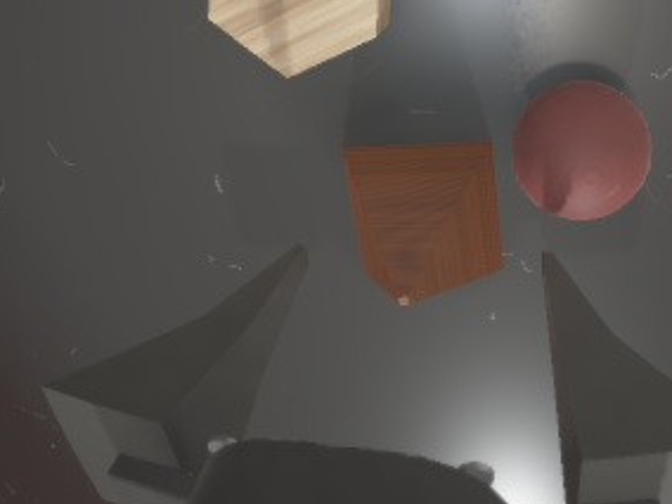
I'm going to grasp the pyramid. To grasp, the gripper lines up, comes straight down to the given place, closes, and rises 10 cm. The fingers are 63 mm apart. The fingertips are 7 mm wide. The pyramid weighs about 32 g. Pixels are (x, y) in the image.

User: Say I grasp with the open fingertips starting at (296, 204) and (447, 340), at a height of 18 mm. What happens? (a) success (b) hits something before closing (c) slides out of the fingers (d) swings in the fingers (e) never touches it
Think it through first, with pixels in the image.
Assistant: Way in: clear.
The fingers overlap it by 6 mm from their tips.
They meet a corner or a slope.
That's too steep for friction to hold.
Answer: c
